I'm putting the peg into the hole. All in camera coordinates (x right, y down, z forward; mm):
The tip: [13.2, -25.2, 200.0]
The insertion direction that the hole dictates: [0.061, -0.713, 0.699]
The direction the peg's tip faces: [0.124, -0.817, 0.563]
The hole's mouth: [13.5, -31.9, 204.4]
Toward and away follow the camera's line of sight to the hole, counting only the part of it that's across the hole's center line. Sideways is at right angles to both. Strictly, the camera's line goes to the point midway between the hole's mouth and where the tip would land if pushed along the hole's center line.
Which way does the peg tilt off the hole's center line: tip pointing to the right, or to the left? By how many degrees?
4° right

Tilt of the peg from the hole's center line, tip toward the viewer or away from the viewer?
Toward

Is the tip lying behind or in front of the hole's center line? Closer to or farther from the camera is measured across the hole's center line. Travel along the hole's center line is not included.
Behind
